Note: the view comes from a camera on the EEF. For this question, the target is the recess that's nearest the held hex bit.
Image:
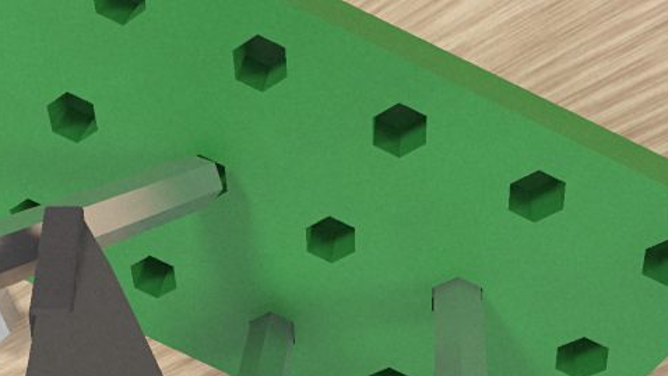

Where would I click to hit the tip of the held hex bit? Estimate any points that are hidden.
(203, 180)
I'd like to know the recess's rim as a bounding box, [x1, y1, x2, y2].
[177, 155, 227, 202]
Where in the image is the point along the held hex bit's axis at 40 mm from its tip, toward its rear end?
(36, 240)
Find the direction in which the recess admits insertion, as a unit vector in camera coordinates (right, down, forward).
[0.22, -0.56, 0.80]
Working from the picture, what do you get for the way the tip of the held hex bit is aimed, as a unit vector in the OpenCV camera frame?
[0.63, -0.30, 0.71]
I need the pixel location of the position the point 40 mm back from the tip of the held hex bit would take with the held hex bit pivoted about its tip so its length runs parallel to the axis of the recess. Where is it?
(150, 314)
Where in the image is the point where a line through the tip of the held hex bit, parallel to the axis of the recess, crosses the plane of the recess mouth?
(206, 170)
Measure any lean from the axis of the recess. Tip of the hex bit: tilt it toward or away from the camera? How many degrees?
Toward, 2°
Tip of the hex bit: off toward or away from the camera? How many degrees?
Away, 2°
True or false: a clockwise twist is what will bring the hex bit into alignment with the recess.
True
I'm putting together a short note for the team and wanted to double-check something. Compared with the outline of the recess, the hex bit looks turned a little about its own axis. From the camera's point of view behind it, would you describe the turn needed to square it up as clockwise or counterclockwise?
Clockwise
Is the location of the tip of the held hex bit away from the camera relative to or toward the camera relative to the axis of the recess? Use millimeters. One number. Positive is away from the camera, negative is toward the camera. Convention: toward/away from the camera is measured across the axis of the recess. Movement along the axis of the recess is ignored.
-2.0
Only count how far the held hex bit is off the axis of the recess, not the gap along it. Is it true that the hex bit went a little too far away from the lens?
No
